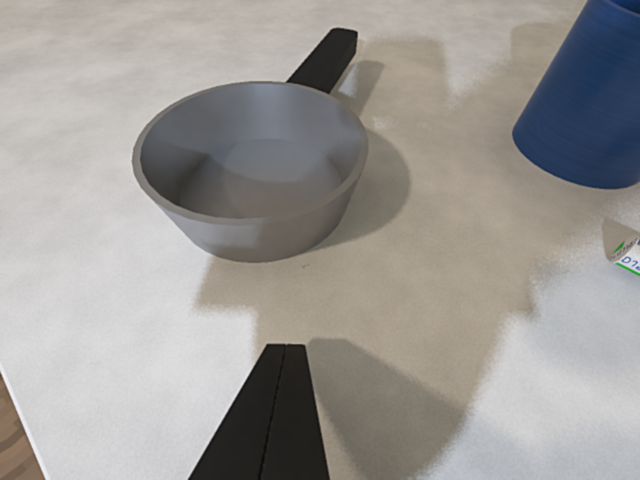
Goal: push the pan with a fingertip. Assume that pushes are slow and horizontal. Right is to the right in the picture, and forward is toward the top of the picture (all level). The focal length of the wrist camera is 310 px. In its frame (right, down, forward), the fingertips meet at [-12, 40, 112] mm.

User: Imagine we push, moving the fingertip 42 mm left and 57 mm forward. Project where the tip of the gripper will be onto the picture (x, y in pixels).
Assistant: [205, 227]

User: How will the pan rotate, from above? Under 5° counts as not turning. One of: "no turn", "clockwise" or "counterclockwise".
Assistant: clockwise
